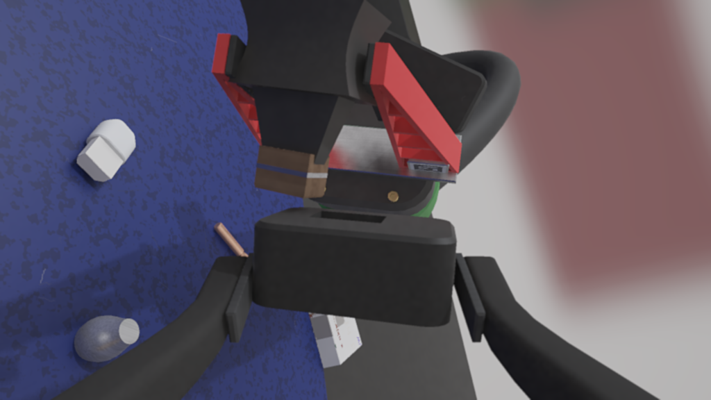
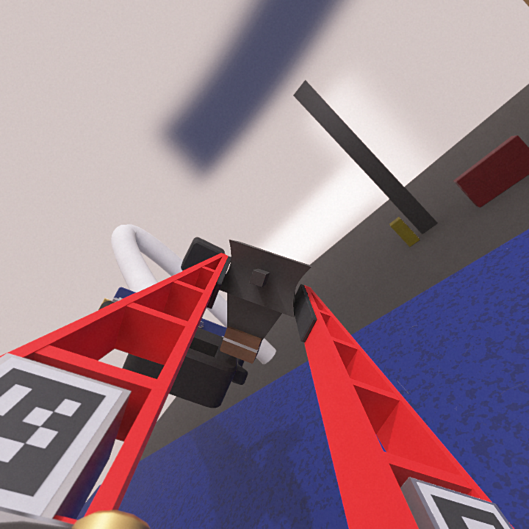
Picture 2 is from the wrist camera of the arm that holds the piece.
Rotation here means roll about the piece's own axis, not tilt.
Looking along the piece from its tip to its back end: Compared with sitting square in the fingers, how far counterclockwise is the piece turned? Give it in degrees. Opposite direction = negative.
14.5

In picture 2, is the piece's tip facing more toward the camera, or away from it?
away
